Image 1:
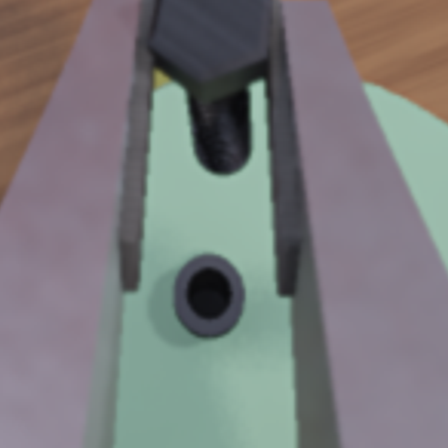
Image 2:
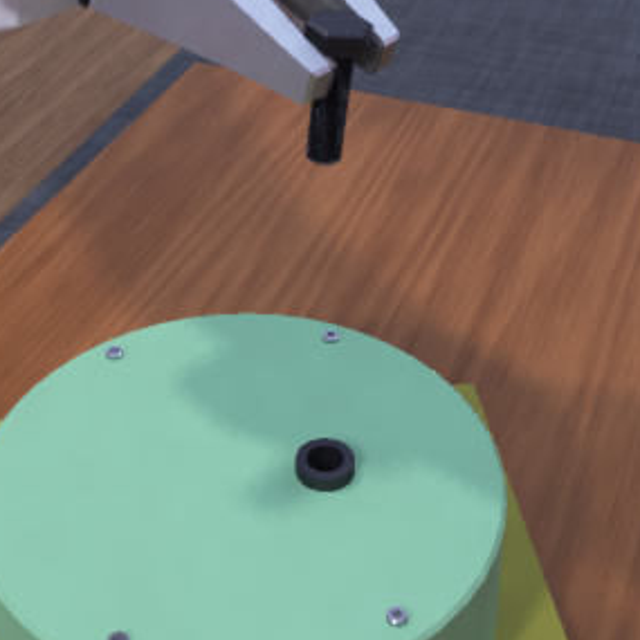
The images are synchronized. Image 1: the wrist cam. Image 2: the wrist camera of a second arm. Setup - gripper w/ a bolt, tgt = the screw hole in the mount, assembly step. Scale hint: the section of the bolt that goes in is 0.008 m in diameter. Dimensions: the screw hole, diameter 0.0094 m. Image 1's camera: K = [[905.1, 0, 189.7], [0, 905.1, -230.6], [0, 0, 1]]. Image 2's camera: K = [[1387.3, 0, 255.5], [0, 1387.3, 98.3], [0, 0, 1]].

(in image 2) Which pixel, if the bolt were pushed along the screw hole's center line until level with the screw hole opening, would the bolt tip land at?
[321, 456]
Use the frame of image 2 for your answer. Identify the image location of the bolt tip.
[323, 156]
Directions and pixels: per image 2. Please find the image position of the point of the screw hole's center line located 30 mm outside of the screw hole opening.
[326, 360]
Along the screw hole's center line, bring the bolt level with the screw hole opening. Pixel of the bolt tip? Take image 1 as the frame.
[210, 299]
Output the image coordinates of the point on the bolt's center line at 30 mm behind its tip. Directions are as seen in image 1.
[211, 26]
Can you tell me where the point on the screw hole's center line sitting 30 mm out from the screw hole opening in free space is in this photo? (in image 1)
[212, 252]
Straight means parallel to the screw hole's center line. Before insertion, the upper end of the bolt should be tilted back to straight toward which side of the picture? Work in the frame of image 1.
Right
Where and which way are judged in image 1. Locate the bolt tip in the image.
[223, 147]
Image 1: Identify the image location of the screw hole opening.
[209, 293]
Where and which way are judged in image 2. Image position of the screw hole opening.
[325, 458]
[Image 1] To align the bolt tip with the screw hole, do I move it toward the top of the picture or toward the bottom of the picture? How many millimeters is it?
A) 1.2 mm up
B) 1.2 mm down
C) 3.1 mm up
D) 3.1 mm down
A
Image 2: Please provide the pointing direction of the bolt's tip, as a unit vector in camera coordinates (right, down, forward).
[-0.08, 0.88, 0.47]
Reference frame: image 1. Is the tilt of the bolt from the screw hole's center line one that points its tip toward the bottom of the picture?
Yes
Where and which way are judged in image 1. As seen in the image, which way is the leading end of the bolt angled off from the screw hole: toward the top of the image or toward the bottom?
bottom
